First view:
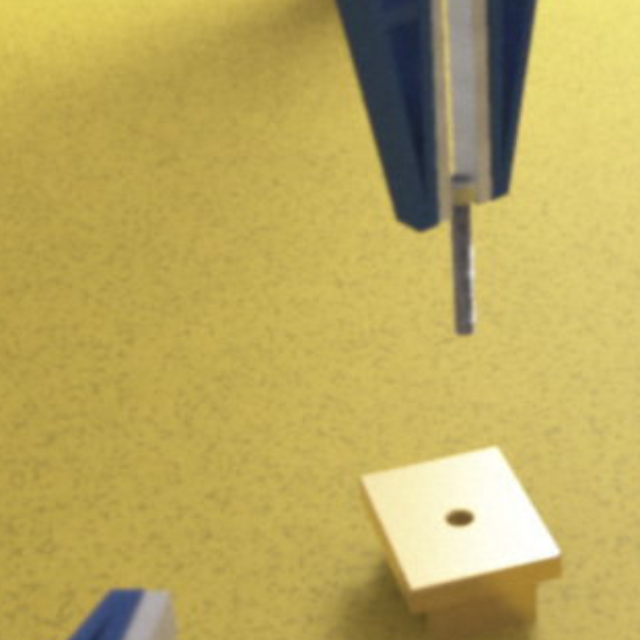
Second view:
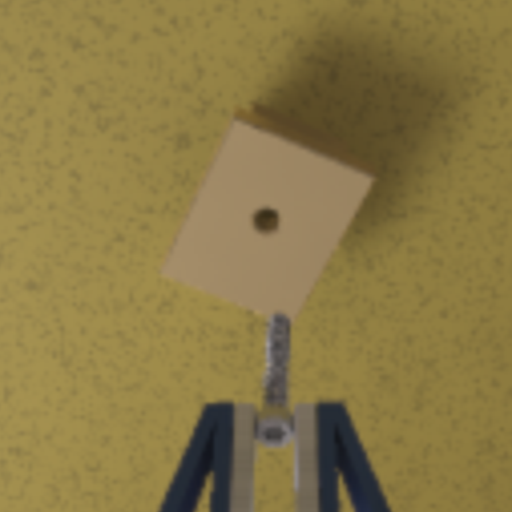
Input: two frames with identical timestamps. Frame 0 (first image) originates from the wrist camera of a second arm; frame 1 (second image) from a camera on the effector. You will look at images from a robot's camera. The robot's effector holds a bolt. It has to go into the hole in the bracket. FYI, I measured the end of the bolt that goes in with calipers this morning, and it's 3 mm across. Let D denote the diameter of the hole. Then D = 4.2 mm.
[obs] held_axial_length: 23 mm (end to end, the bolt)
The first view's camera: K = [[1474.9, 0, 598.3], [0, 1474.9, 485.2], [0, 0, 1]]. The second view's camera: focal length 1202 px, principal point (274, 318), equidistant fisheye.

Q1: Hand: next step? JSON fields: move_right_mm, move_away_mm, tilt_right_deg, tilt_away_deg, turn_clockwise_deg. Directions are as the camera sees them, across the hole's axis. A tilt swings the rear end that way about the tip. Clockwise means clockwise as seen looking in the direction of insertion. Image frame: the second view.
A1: {"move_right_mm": -2.1, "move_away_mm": 5.5, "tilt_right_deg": 1, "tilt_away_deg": -1, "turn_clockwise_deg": 0}
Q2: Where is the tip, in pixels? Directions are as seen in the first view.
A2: (464, 332)
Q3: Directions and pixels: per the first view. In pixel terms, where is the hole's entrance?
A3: (459, 517)
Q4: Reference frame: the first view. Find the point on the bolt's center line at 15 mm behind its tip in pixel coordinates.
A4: (461, 236)
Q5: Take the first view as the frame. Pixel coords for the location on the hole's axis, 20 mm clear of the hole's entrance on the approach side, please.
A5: (455, 415)
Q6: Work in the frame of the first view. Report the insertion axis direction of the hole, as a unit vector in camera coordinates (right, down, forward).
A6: [-0.02, 0.80, 0.60]
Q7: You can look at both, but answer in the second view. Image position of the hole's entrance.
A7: (267, 221)
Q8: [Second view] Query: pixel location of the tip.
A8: (279, 321)
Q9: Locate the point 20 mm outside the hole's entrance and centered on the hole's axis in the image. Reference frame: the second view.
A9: (264, 285)
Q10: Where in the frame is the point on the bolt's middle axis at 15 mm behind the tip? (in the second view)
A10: (276, 390)
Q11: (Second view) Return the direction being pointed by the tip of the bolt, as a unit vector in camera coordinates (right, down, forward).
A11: [0.03, -0.55, 0.83]
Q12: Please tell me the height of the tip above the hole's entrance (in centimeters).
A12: 3.80
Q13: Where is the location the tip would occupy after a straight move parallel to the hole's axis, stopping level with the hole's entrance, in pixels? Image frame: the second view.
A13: (281, 190)
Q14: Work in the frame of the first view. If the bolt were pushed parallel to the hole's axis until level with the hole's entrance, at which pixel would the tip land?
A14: (472, 539)
